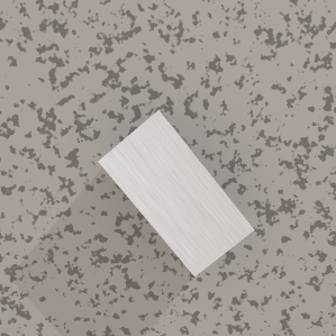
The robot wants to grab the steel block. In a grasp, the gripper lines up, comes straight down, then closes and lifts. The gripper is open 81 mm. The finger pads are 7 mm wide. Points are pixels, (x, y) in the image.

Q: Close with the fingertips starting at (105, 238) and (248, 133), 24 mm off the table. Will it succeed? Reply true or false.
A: true
